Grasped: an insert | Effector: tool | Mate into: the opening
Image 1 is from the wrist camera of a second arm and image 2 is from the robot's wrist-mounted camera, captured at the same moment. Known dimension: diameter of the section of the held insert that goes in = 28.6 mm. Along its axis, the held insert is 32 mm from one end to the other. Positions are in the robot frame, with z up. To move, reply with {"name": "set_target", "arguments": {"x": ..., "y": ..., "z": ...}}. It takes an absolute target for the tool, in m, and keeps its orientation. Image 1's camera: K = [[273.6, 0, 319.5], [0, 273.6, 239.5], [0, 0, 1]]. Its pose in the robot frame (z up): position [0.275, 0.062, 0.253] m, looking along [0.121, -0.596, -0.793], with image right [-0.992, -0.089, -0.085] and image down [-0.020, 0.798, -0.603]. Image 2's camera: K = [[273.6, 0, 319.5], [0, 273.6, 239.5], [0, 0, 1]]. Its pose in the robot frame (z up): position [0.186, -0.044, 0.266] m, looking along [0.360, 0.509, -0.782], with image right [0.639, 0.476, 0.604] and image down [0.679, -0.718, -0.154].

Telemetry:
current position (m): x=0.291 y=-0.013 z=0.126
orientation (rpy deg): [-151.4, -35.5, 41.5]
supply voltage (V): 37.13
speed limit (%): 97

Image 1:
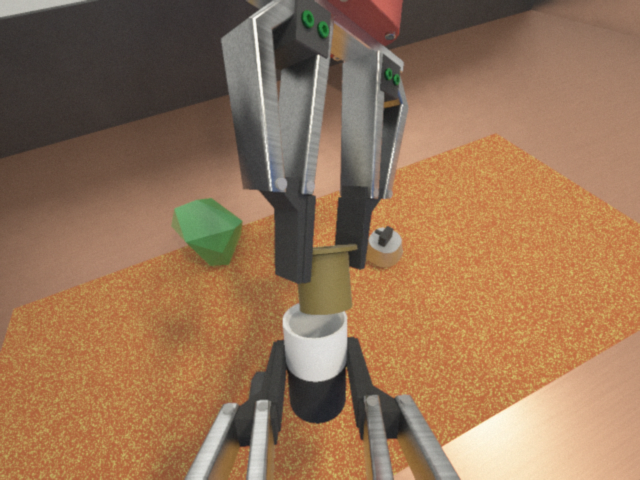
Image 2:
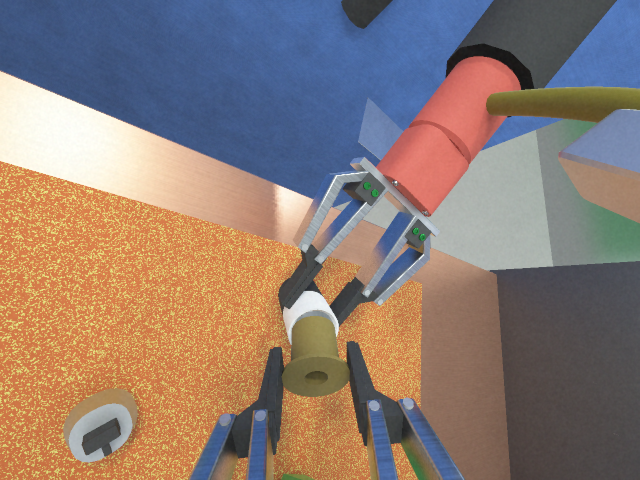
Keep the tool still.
{"name": "set_target", "arguments": {"x": 0.291, "y": -0.013, "z": 0.126}}
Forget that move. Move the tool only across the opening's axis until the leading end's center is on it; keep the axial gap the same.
{"name": "set_target", "arguments": {"x": 0.298, "y": -0.015, "z": 0.125}}
